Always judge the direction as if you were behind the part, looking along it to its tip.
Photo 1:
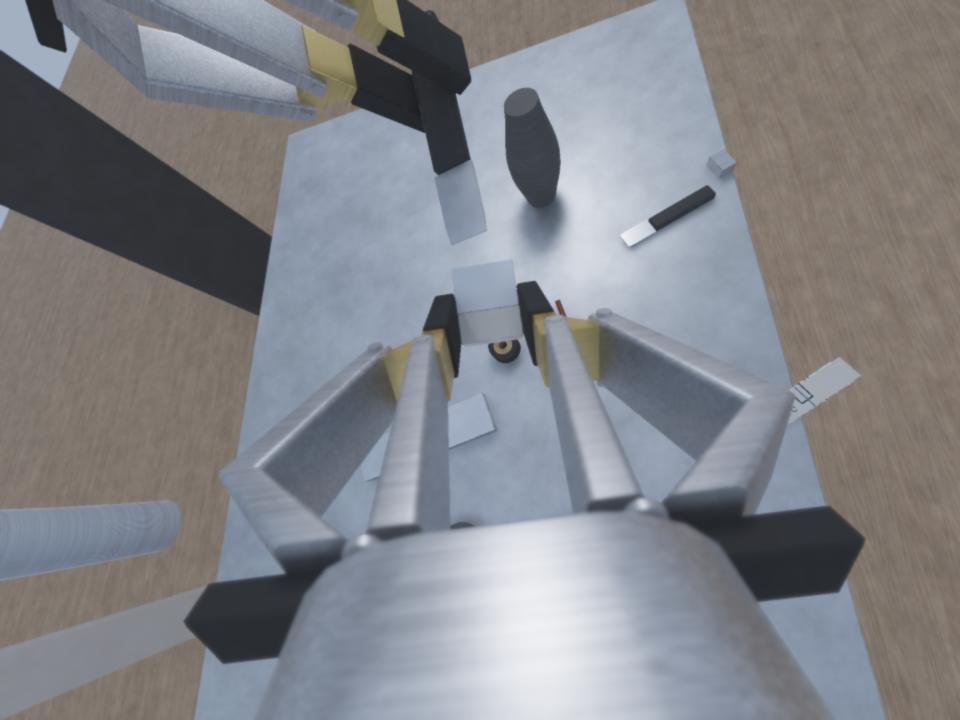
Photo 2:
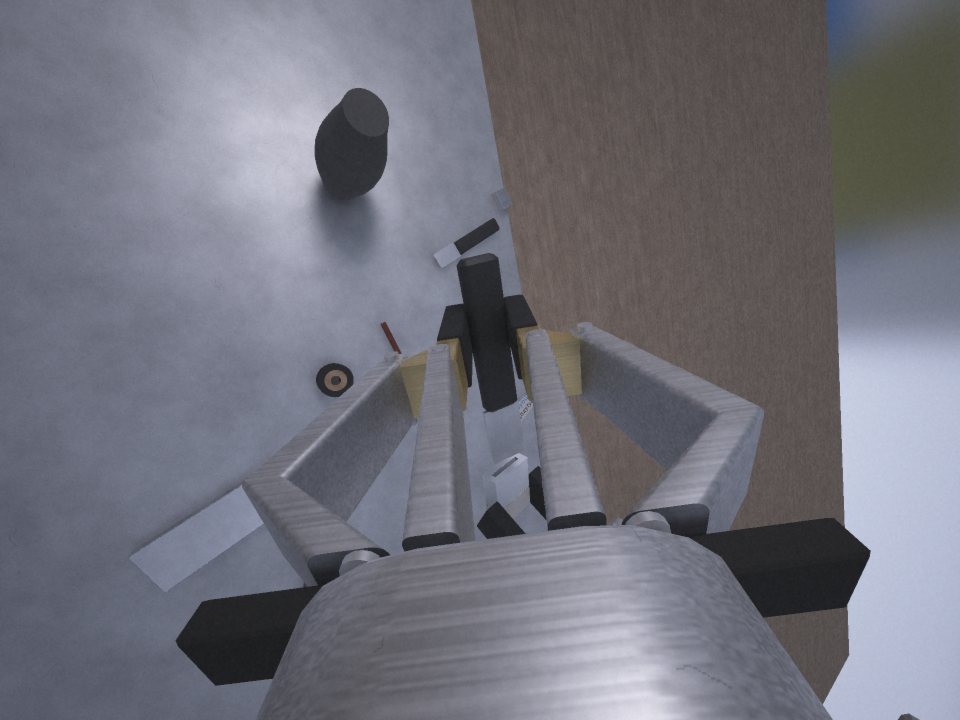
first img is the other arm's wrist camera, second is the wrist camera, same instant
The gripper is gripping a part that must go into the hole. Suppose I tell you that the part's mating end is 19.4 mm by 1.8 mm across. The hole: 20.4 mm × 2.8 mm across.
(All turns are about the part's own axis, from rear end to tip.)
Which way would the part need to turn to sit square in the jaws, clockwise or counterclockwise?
clockwise
